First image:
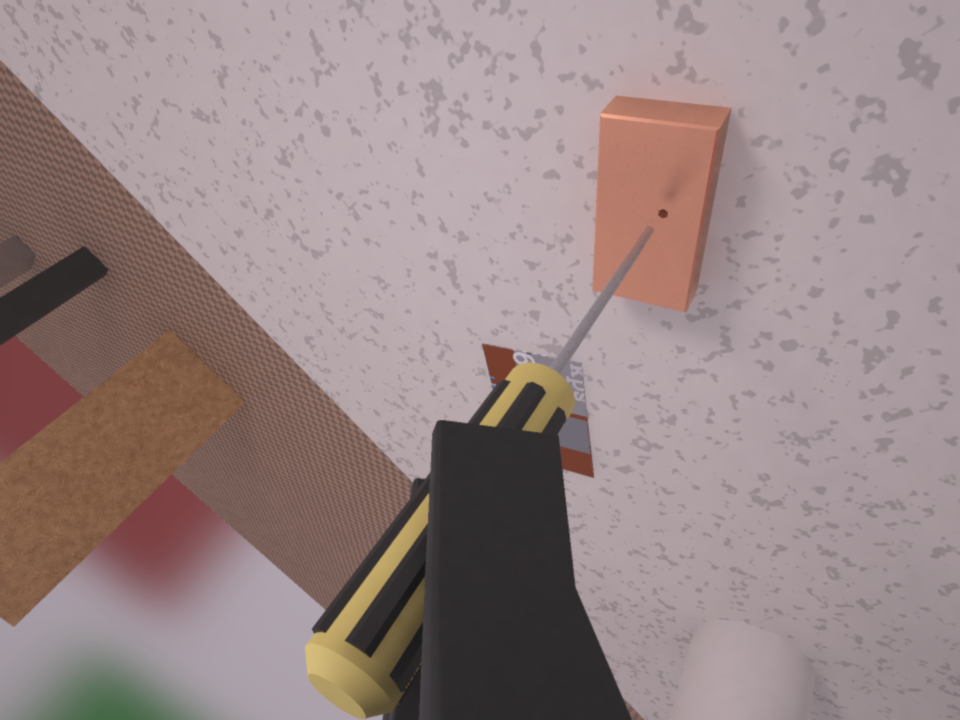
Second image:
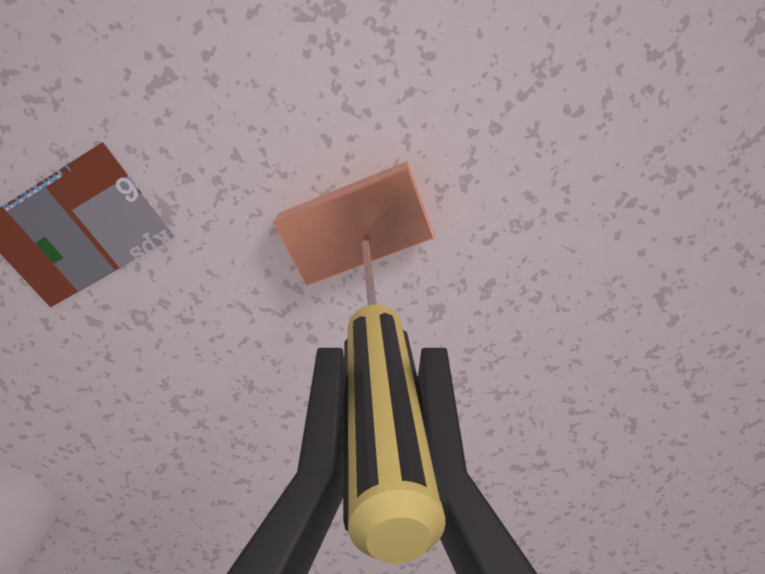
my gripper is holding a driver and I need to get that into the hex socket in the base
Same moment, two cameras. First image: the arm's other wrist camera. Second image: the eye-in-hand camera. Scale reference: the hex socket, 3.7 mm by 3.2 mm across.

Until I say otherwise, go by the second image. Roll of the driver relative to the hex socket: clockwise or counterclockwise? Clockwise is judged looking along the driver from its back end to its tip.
Clockwise

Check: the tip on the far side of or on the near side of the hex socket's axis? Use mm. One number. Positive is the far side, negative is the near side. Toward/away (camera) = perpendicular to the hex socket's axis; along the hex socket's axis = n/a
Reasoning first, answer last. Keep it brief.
The second image: tip at x=365, y=243, hex socket at x=366, y=237
The first image: tip at x=649, y=229, hex socket at x=663, y=213
Let g be the gap along the axis, d the offset away from the second image's camera, and s the offset to the right in the second image
s ≈ -0.4 mm
In the second image it looks 2.8 mm out along the axis: 0.33 g + 0.94 d = 2.8
In the first image it looks 6.2 mm out along the axis: 0.54 g + 0.1 d - 0.84 s = 6.2
Solving: g = 11.0 mm, d = -0.9 mm
Answer: -0.9

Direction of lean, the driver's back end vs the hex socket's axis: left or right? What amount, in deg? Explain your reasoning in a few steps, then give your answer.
Tip at x=365, y=243
50 mm back along its center line: x=370, y=284
If it were straight, that would be at x=361, y=288
The difference has a component of 8.4 px right
At about 2.68 px/mm, that's 8.4 / 2.68 = 3.1 mm
Its back end leans asin(3.1 / 50) = 4° that way, so its tip points left
Answer: Right, 4°

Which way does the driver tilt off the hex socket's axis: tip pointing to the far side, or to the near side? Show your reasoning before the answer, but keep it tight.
Tip at x=365, y=243
50 mm back along its center line: x=370, y=284
If it were straight, that would be at x=361, y=288
The difference has a component of 4.3 px to the near side
At about 2.43 px/mm, that's 4.3 / 2.43 = 1.8 mm
Its back end leans asin(1.8 / 50) = 2° that way, so its tip points to the far side
Answer: Far side
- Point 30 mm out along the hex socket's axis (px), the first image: x=634, y=262
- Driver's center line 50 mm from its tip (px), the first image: x=594, y=312
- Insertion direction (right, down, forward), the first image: [0.47, -0.64, 0.61]
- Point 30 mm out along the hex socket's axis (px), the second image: x=364, y=260
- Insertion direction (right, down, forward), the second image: [0.00, -0.43, 0.90]
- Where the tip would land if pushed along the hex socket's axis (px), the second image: x=366, y=235
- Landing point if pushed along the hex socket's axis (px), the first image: x=659, y=212
